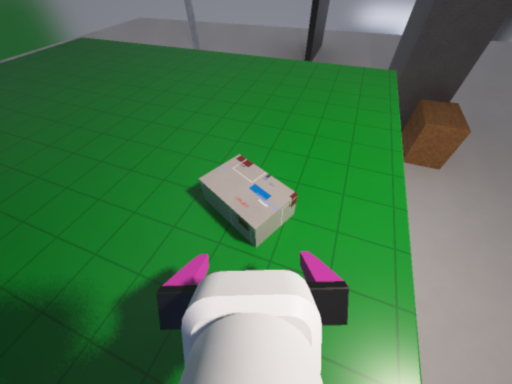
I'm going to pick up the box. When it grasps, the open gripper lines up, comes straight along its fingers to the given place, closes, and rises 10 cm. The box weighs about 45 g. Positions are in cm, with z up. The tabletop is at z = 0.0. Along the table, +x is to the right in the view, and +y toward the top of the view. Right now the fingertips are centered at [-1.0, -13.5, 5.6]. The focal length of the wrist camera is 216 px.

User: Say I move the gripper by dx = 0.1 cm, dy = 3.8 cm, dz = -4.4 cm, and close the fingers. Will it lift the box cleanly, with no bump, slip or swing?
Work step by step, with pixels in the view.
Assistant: Open fingertips: [224, 241] and [289, 239]
Their height above the table: 1.3 cm
Way in: clear.
The fingers overlap it by 0.6 cm from their tips.
They only catch its edge, so the first finger pushes it aside.
Answer: No
